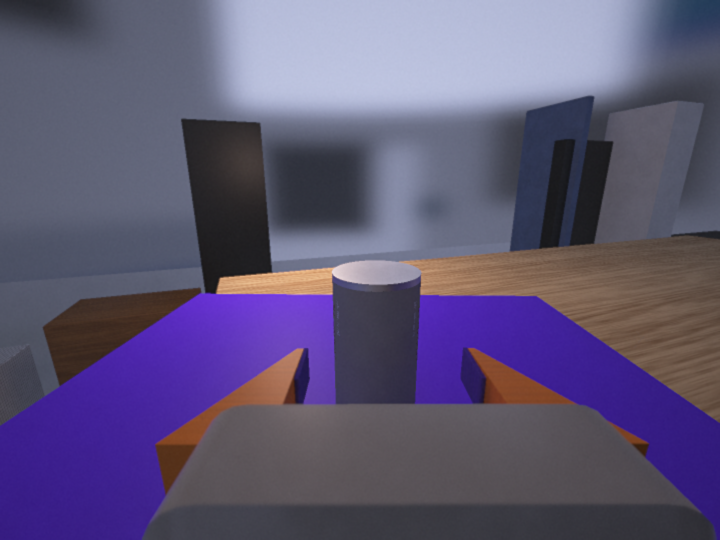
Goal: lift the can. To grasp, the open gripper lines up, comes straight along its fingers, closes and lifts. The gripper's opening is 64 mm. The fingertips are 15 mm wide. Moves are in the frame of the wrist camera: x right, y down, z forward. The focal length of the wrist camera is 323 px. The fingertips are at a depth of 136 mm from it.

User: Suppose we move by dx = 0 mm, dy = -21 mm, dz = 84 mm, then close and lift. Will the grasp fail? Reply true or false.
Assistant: true

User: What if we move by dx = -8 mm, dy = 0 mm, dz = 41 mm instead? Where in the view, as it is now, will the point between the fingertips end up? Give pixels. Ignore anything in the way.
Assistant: [364, 341]

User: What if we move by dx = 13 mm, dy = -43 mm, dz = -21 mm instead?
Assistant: [425, 260]

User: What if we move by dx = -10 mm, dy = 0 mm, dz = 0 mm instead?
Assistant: [361, 363]

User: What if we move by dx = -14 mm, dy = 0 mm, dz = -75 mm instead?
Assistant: [343, 477]

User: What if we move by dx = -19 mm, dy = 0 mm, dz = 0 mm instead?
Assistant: [340, 363]

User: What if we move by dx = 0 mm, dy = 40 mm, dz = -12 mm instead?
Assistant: [387, 476]

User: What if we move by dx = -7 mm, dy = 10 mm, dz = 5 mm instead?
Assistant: [367, 383]

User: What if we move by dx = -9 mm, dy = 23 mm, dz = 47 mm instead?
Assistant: [362, 379]
